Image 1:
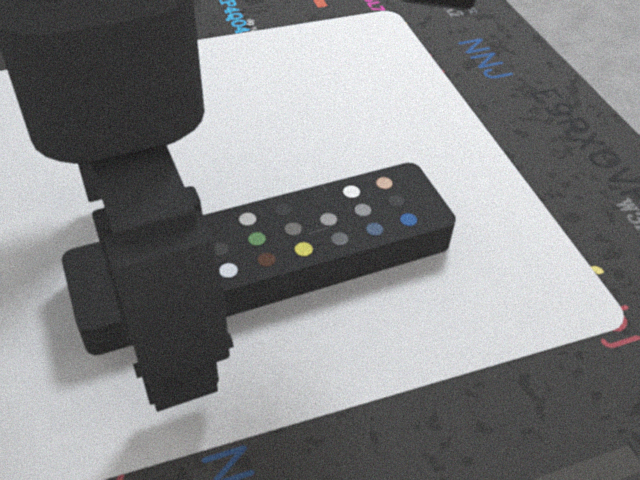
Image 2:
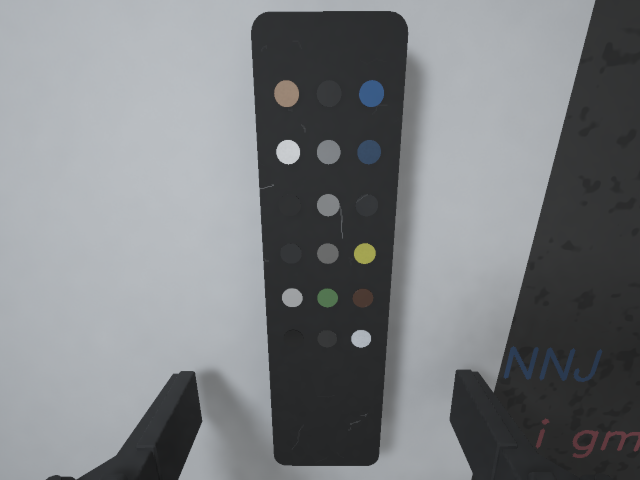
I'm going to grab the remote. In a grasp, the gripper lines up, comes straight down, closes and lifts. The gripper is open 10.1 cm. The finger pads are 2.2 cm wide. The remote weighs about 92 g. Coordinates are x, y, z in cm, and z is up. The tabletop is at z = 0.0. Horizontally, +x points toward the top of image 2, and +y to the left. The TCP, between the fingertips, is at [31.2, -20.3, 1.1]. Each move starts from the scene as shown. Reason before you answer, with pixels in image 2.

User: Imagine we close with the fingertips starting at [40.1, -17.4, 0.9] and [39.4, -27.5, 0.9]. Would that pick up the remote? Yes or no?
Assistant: Open fingertips: [239, 170] and [545, 191]
Their height above the table: 0.9 cm
Way in: clear.
The fingers overlap it by 0.9 cm from their tips.
Width at the pads: 4.4 cm
Once gripped, the pads press on it about 5° from head-on.
Weight: about 92 g
Center of mass: [327, 276], 3.6 cm horizontally from the middle of where it's gripped
The pads can hold that.
Answer: Yes

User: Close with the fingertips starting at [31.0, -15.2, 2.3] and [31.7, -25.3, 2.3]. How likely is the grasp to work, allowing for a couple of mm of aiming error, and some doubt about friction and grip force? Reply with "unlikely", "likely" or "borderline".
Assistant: Open fingertips: [189, 423] and [466, 410]
Their height above the table: 2.3 cm
Way in: clear.
Between the pads: nothing. They close 0.6 cm short of it.
Answer: unlikely
